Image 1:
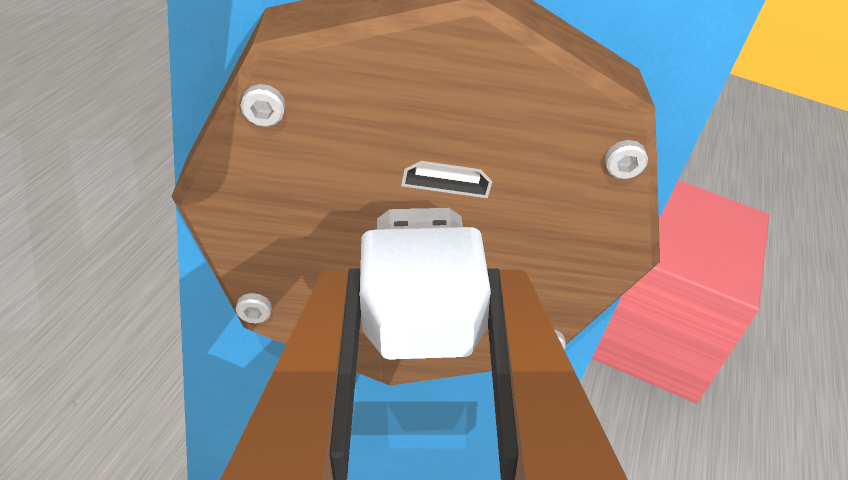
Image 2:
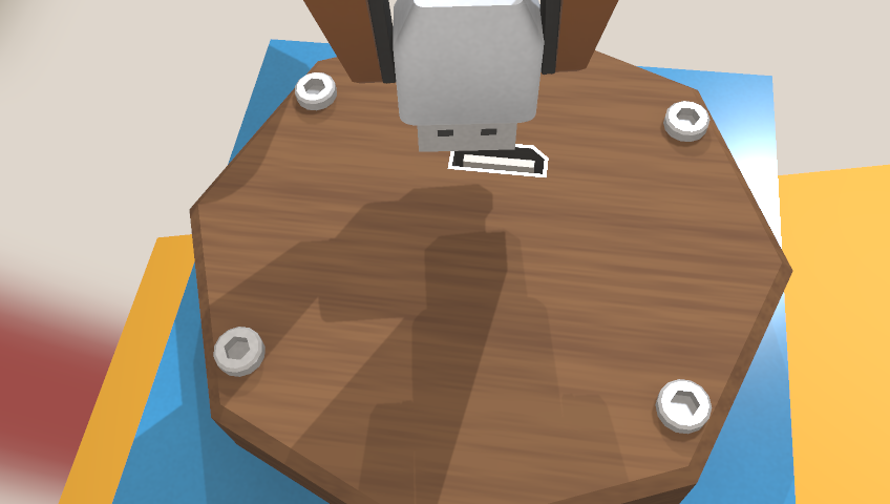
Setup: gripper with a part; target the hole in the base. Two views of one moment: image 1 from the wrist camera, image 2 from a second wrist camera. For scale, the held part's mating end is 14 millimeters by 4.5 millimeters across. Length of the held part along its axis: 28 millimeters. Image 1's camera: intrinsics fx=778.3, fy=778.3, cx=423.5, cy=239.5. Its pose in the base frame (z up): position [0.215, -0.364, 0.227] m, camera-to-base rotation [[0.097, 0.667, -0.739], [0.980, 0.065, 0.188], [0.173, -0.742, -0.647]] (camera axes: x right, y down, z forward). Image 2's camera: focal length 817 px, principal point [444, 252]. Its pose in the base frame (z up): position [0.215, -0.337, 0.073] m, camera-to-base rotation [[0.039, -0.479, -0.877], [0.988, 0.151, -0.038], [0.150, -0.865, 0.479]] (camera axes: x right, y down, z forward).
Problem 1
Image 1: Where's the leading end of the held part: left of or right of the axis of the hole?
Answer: left
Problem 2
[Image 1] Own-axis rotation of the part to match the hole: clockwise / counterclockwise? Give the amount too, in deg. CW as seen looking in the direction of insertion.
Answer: clockwise, 10.0 deg
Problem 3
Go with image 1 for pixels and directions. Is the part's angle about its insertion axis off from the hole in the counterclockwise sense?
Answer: Yes.
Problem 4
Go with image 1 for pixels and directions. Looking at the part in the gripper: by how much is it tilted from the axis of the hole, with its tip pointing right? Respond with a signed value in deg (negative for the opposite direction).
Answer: -2.6
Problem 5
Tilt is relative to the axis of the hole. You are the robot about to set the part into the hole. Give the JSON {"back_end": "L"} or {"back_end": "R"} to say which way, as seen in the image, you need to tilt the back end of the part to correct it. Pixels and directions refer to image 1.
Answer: {"back_end": "L"}
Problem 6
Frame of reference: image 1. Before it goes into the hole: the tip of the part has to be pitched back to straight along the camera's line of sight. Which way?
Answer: Toward the lens
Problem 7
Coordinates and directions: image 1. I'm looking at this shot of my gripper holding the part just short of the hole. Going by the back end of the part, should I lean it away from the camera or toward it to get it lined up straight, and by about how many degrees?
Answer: Away from the camera, 2.8°
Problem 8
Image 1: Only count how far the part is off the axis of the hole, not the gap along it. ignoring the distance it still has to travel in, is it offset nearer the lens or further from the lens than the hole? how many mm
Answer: further from the lens, 2.2 mm
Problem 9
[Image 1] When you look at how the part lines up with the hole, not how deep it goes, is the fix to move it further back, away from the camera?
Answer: No
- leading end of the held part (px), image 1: [419, 218]
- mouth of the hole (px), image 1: [447, 178]
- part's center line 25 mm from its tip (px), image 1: [426, 324]
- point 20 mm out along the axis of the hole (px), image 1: [450, 256]
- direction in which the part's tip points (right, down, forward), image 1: [-0.04, -0.62, 0.78]
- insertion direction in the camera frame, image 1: [0.00, -0.66, 0.75]
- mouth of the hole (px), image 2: [498, 157]
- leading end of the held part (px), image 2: [466, 139]
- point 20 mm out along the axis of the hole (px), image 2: [498, 70]
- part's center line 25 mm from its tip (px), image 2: [467, 6]
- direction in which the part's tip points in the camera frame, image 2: [0.02, 0.54, 0.84]
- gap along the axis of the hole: 8.0 mm
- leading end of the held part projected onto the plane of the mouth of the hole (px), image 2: [468, 171]
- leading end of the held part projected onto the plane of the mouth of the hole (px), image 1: [419, 189]
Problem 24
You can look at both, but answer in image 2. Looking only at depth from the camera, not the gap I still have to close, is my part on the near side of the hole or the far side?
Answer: It's on the near side.
